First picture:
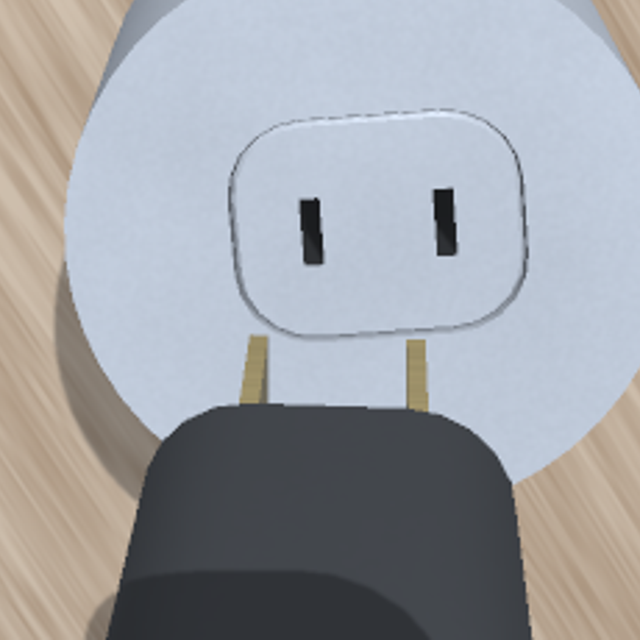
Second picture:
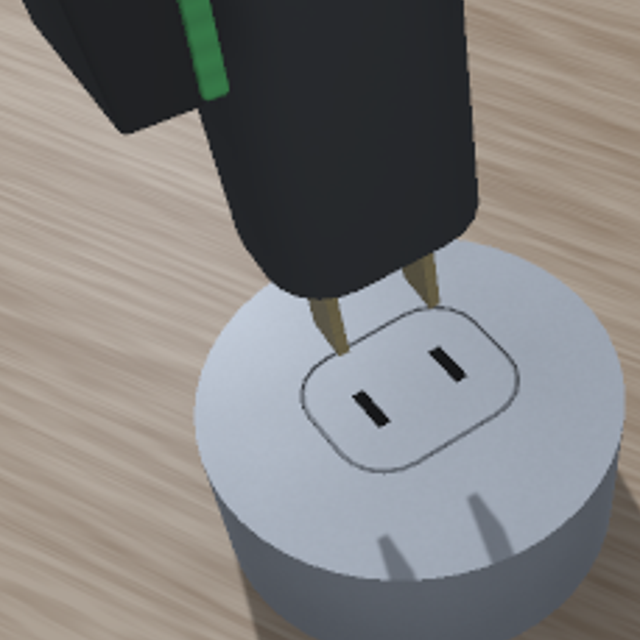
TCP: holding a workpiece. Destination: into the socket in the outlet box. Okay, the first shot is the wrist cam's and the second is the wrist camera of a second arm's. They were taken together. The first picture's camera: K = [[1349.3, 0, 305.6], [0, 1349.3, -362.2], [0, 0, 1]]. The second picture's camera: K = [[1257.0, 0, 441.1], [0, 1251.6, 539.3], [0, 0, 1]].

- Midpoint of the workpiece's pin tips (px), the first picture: (337, 370)
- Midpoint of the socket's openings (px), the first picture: (378, 227)
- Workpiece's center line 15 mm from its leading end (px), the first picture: (330, 510)
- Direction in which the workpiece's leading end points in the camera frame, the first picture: [0.06, -0.12, 0.99]
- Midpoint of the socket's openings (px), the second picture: (409, 386)
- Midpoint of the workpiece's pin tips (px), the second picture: (377, 315)
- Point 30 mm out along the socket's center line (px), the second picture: (394, 225)
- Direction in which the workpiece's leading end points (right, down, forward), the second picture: [0.08, 0.49, 0.87]
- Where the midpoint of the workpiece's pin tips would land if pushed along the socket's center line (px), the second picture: (389, 407)
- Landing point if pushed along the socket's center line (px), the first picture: (334, 242)
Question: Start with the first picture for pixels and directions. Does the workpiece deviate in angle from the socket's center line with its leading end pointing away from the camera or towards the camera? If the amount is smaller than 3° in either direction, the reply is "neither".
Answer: neither
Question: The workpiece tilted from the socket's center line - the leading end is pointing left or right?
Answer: Right
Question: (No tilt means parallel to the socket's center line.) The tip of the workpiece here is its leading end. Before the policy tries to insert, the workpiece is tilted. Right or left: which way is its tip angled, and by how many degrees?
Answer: Right, 3 degrees
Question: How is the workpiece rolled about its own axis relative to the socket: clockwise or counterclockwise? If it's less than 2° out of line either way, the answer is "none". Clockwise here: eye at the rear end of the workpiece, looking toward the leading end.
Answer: Clockwise
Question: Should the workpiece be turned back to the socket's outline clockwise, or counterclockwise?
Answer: counterclockwise
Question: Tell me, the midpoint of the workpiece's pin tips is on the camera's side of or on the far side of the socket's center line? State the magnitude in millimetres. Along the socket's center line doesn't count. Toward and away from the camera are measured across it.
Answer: Far side, 1.3 mm
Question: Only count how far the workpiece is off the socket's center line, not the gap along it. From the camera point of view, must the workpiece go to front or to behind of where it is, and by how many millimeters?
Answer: To front, 1.3 mm
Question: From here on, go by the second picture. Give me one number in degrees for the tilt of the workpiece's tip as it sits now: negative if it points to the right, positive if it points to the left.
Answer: -3°
